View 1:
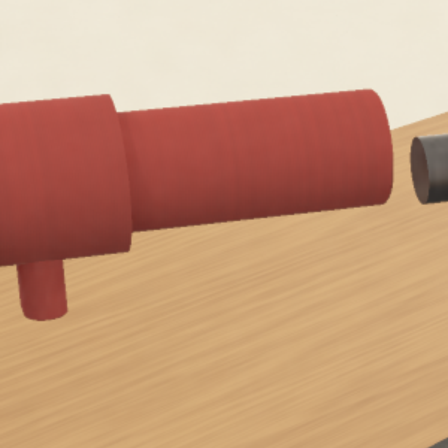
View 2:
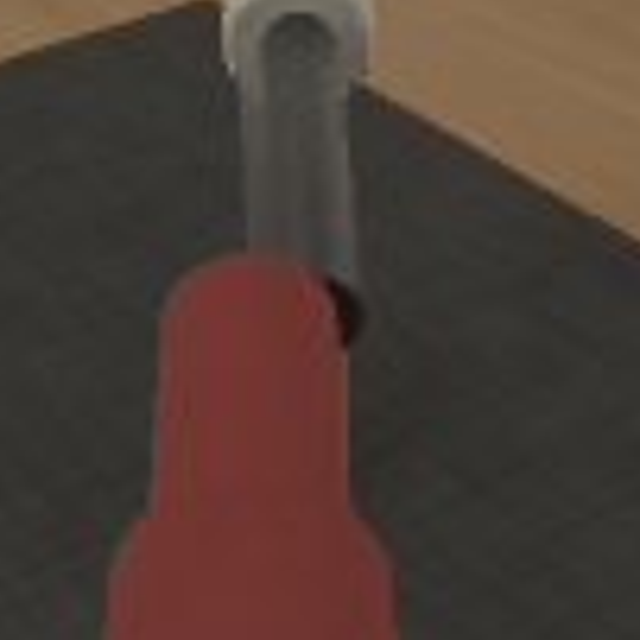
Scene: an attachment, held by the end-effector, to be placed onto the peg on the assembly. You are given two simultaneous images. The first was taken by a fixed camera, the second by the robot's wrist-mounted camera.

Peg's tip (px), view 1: [419, 170]
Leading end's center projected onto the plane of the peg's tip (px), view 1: [406, 143]
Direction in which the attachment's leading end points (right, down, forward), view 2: [0.00, -0.36, 0.93]

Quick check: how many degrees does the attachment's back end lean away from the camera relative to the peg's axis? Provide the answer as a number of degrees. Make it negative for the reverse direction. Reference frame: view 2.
0.0
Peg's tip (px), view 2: [314, 318]
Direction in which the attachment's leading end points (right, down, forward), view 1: [0.94, -0.13, 0.33]
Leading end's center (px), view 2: [249, 324]

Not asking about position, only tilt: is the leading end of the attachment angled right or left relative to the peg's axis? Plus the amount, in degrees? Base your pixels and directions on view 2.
0.0°
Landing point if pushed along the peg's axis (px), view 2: [249, 300]

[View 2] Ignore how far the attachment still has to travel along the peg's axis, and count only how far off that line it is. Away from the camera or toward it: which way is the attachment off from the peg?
toward

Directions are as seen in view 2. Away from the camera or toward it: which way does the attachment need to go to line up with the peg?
away
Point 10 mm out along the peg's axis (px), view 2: [319, 410]
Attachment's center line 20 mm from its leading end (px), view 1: [167, 168]
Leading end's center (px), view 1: [379, 146]
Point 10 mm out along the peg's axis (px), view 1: [314, 181]

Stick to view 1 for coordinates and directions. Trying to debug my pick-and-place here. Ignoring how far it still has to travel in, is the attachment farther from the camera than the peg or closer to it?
Farther
